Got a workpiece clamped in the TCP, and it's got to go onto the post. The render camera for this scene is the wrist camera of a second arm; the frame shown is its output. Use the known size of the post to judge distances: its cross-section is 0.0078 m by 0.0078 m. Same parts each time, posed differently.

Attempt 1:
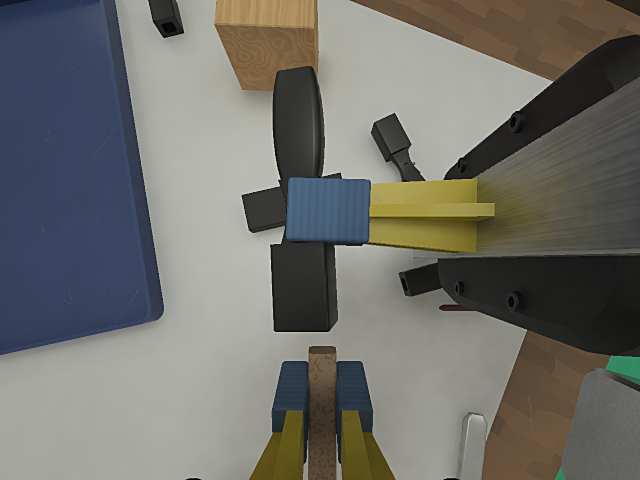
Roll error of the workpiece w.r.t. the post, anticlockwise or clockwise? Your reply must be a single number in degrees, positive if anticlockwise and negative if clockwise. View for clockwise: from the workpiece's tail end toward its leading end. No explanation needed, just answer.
-12
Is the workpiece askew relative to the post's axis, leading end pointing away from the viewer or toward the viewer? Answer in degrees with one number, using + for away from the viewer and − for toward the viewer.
0
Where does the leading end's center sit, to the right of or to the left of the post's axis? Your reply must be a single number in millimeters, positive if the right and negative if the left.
-4.2
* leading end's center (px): (307, 325)
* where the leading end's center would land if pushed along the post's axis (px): (307, 349)

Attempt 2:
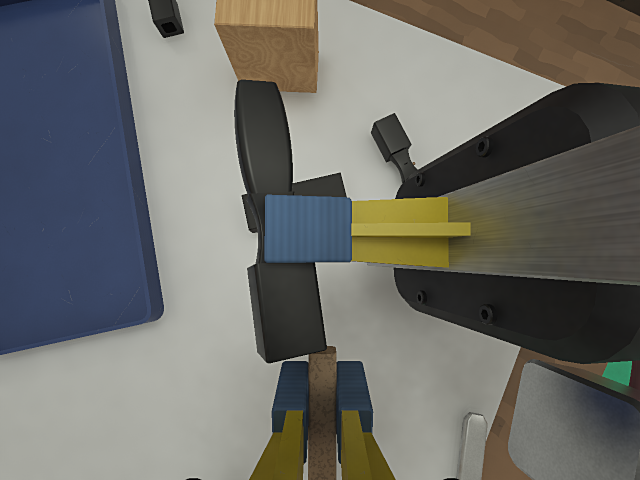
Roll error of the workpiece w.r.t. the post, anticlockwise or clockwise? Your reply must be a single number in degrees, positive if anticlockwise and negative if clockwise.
20
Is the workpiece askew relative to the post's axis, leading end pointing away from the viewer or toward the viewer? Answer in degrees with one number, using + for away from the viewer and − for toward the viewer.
-3
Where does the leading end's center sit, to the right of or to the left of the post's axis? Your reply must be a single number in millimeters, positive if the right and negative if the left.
-8.7
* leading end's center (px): (290, 351)
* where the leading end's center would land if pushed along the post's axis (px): (290, 357)

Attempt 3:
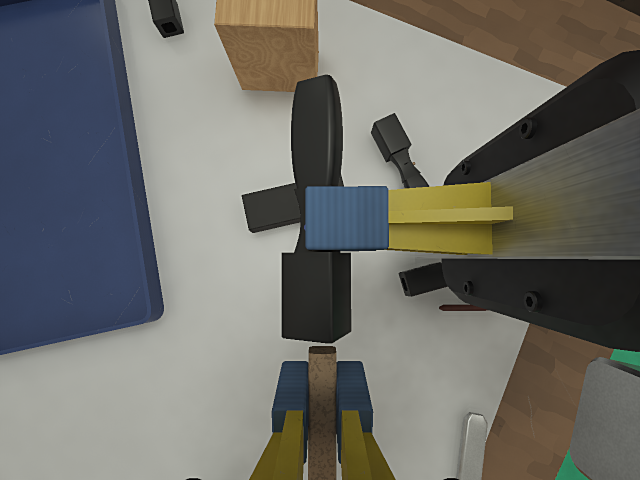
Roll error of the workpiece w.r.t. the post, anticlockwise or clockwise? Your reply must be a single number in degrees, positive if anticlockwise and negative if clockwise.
-25
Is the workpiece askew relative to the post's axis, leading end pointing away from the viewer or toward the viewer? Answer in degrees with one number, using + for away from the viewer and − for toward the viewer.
0
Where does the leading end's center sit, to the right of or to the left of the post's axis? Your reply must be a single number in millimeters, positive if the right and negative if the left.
-1.3
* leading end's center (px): (317, 334)
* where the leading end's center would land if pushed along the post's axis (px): (317, 349)

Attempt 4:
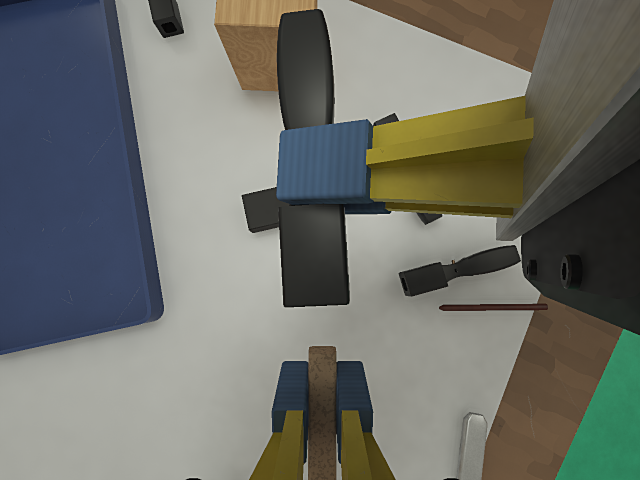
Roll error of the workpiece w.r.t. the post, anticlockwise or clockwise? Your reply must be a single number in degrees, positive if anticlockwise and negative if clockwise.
-5
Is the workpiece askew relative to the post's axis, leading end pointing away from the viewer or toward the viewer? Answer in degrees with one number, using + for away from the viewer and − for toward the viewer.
0
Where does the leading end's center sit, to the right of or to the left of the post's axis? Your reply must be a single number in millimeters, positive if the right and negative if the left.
-0.9
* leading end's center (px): (319, 301)
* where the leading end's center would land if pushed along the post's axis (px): (319, 362)

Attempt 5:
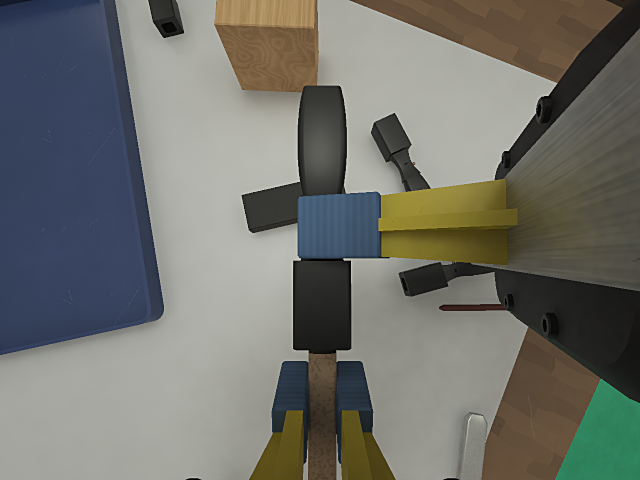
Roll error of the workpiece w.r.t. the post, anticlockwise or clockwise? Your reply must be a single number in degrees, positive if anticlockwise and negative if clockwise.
0
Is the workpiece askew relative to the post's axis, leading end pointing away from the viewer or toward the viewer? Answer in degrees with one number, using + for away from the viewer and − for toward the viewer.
0
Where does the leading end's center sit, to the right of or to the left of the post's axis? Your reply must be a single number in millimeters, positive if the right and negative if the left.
-0.1
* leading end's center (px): (322, 342)
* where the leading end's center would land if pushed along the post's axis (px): (322, 349)

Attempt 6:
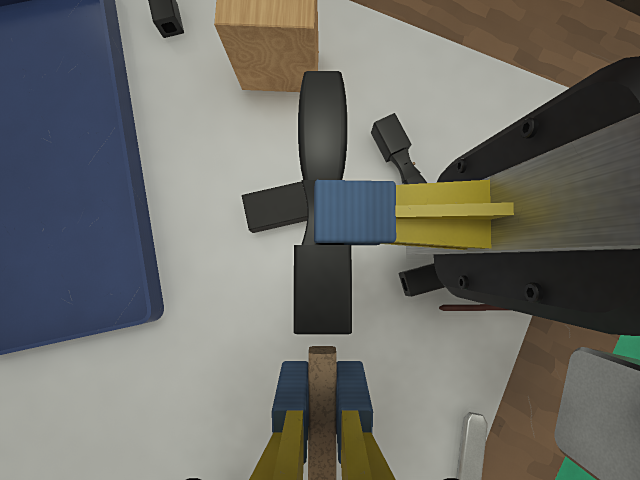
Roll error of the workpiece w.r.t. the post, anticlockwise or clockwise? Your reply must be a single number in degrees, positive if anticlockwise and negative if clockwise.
0
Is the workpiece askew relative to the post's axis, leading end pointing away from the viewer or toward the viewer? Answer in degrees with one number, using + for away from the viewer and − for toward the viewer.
0
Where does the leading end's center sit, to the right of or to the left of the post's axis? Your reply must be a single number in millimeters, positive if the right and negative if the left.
0.1
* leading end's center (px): (322, 328)
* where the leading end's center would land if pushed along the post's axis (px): (322, 349)

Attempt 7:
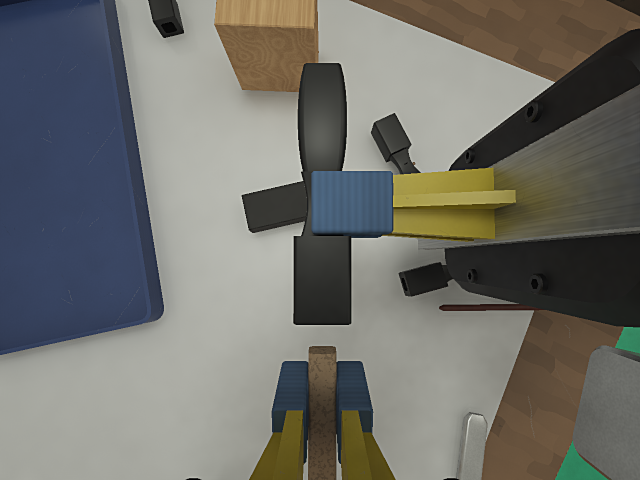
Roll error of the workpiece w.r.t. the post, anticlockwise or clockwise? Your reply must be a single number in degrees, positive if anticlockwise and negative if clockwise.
0
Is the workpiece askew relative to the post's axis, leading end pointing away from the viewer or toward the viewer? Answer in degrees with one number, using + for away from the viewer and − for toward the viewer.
0
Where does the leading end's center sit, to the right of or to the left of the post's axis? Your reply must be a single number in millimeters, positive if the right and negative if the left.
0.0
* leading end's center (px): (322, 319)
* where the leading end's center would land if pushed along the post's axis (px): (322, 349)

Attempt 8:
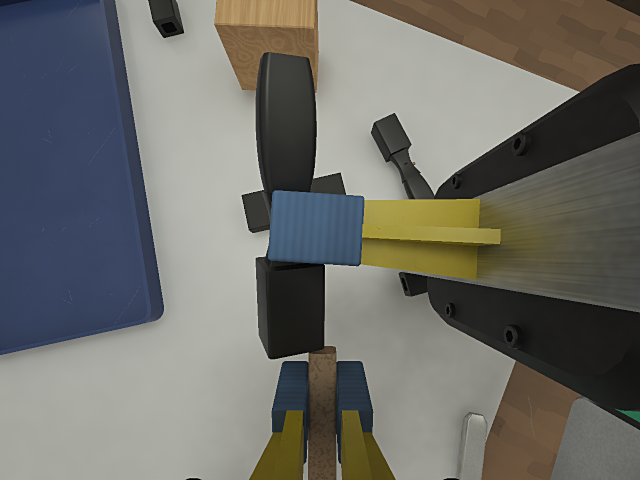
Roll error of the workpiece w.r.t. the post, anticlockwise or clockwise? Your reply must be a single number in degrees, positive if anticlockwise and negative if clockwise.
22
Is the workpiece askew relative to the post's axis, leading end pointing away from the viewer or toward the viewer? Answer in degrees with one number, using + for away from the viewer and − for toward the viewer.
14
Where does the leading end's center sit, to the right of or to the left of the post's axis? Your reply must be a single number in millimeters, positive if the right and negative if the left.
-9.2
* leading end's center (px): (290, 341)
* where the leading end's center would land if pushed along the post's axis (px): (290, 350)
